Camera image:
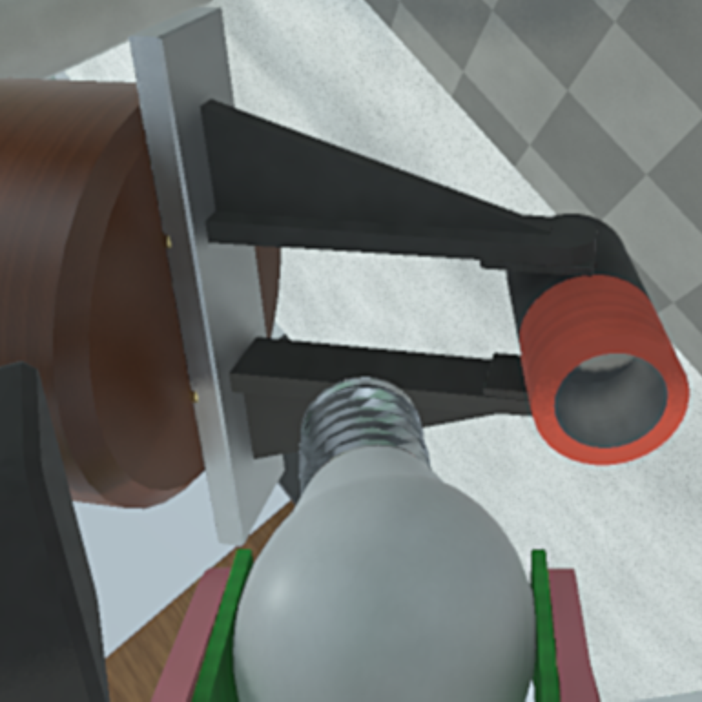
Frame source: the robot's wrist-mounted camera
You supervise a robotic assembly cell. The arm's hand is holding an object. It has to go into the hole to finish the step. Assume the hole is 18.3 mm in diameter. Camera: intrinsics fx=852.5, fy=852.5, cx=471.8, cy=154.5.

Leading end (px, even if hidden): (359, 427)
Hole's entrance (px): (611, 402)
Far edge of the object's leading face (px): (368, 473)
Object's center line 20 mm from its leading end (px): (373, 523)
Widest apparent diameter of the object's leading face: 111 px
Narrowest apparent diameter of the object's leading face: 94 px
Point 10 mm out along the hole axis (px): (625, 445)
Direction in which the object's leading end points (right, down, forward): [-0.20, -0.27, 0.94]
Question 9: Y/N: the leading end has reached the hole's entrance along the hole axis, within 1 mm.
No
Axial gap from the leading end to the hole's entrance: 11.3 mm
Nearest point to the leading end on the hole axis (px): (627, 451)
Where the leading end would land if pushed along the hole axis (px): (364, 378)
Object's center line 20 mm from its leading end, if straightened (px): (349, 539)
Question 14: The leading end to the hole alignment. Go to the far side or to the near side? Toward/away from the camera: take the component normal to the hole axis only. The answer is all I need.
Far side
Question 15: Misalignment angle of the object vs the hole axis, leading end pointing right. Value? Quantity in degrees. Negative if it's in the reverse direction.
-9
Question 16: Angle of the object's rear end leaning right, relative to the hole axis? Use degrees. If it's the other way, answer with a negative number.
9
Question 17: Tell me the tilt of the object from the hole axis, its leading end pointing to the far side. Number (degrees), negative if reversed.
5
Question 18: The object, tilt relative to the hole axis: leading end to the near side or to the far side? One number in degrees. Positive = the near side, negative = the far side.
-5
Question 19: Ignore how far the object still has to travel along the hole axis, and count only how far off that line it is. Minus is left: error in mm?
-37.6 mm
